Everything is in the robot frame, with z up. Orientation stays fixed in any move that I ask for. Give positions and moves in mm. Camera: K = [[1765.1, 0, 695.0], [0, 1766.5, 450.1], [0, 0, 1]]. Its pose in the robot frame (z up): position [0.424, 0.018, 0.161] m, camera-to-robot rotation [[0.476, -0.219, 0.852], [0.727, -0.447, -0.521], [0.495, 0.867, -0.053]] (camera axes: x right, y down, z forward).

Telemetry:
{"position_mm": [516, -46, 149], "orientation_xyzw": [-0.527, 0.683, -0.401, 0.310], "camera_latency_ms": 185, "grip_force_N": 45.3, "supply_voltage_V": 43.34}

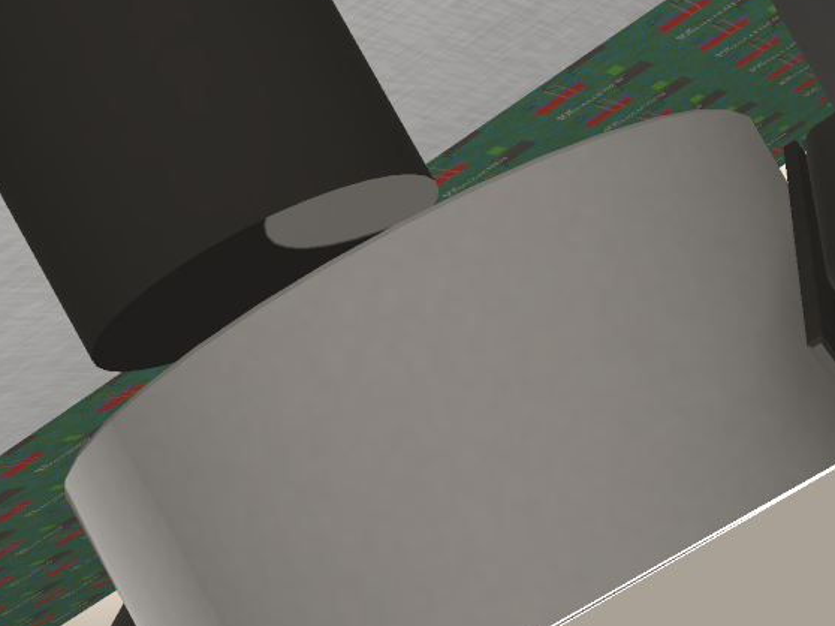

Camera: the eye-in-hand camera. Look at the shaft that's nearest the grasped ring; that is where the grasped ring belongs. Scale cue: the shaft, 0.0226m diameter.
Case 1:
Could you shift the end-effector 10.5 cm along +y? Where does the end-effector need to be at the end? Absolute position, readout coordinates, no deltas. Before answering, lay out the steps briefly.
Now at [516, -46, 149]
Move by [0, 105, 0]
x: 516 + 0 = 516
y: -46 + 105 = 59
z: 149 + 0 = 149
Answer: [516, 59, 149]

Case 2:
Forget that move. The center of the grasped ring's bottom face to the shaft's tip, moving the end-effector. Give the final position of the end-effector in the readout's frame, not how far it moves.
[513, -52, 142]
